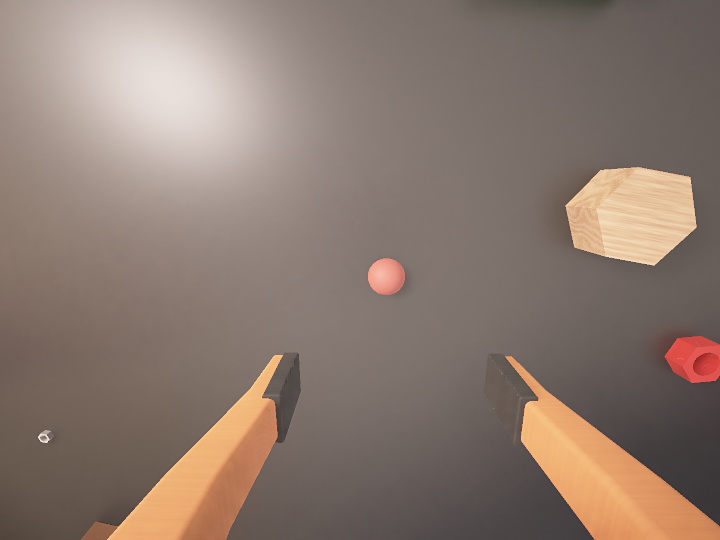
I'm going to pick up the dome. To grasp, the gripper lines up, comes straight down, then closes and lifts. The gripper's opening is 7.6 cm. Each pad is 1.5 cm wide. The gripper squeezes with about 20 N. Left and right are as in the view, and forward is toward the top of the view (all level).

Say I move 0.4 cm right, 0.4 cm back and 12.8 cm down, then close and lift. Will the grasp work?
No.
